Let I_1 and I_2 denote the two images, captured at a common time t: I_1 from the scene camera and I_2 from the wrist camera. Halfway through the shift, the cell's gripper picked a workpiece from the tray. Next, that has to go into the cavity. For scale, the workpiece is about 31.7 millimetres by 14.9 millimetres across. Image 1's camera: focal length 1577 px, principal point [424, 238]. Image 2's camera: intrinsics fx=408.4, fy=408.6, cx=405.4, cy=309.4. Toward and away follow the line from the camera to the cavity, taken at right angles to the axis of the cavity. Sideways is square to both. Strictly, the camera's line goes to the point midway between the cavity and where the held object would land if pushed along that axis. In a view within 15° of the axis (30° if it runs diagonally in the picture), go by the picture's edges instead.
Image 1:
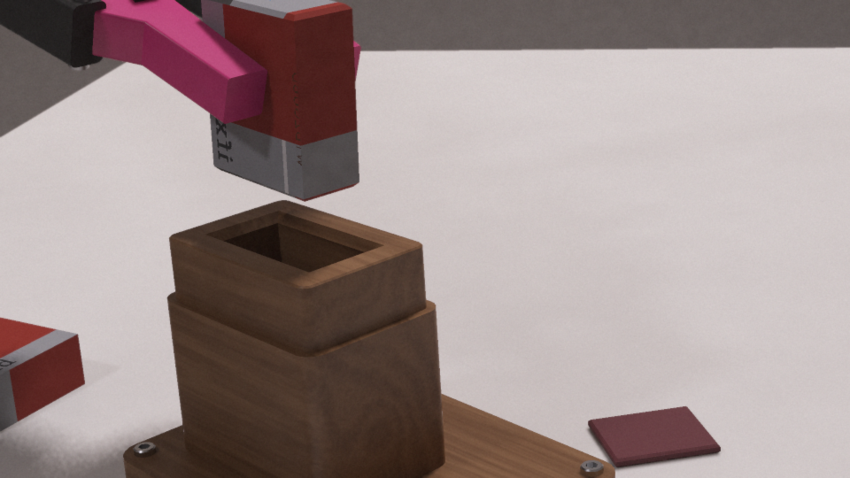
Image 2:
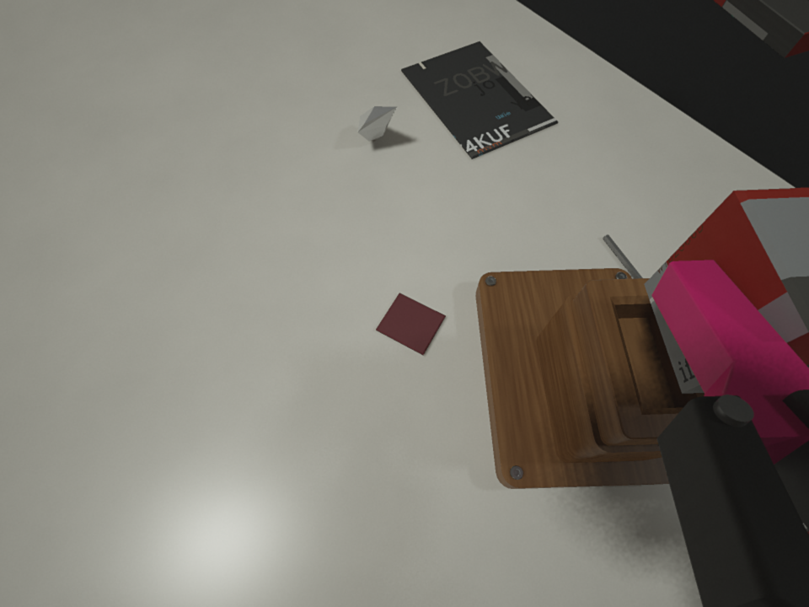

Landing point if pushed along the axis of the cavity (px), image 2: [659, 352]
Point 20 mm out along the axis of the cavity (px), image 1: [284, 151]
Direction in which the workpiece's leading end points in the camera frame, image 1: [0.02, 0.93, 0.36]
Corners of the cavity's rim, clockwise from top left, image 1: [217, 233], [276, 214], [371, 245], [310, 267]
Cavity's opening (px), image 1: [292, 239]
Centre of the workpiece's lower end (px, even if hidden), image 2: [687, 335]
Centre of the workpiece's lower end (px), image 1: [285, 178]

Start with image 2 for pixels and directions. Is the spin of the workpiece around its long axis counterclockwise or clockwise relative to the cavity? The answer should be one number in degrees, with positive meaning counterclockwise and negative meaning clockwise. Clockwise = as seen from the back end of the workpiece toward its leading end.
0
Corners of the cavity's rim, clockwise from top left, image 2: [617, 302], [669, 300], [705, 405], [646, 407]
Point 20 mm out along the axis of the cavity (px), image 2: [701, 324]
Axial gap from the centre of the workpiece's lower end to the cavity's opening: 13.9 mm

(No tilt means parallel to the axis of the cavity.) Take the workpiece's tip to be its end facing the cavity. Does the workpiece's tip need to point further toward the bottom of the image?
No
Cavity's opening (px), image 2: [658, 350]
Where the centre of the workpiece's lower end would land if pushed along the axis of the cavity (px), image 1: [291, 239]

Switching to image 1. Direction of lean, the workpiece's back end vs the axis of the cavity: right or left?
Right

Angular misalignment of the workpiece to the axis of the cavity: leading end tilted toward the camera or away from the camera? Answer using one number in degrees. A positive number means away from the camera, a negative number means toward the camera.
+2

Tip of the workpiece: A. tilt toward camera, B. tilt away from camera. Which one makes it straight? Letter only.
A
